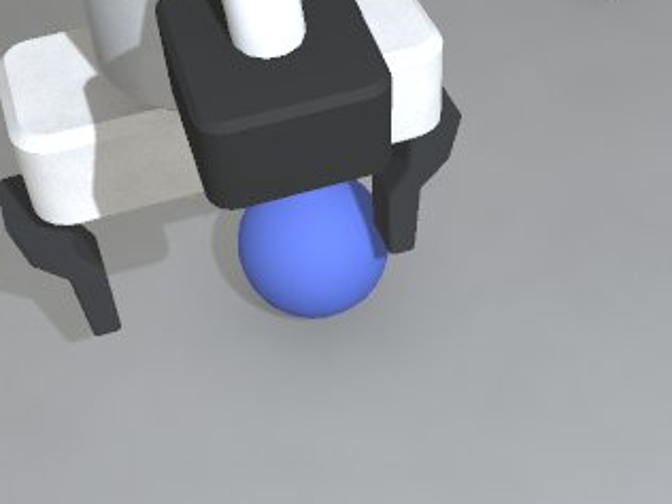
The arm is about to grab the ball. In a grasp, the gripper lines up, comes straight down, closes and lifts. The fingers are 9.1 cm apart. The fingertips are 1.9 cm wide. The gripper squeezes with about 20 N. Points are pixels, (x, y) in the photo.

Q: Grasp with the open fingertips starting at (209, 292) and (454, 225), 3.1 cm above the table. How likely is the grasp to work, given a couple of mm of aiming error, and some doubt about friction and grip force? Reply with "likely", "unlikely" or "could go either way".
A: likely
